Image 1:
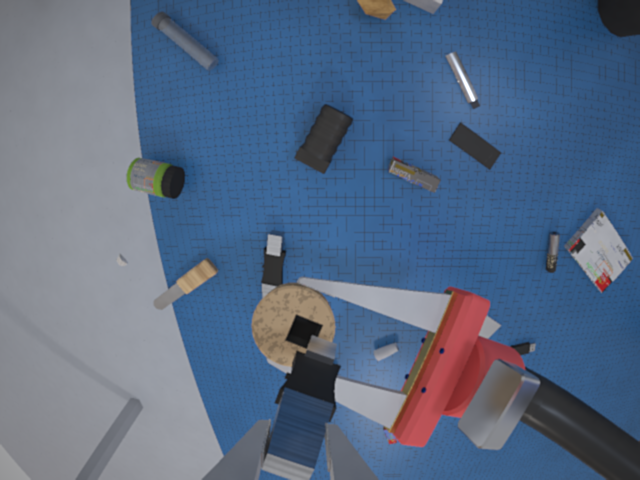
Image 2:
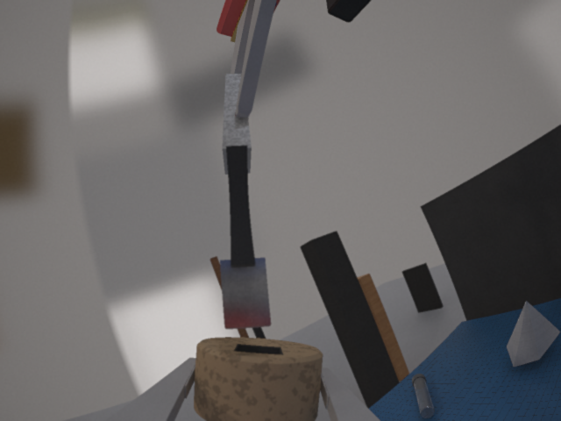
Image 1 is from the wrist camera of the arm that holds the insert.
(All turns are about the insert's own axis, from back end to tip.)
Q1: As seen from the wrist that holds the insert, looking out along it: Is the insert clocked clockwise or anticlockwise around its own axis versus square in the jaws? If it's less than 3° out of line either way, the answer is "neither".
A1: Clockwise
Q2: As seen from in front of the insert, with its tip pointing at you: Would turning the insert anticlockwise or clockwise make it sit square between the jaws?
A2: Clockwise
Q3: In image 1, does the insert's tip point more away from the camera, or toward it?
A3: Away
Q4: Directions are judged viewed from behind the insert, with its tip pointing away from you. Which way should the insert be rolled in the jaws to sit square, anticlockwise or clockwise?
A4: Anticlockwise
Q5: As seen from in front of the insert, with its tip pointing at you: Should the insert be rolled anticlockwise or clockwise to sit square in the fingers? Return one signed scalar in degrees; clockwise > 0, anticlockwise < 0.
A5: 14.9
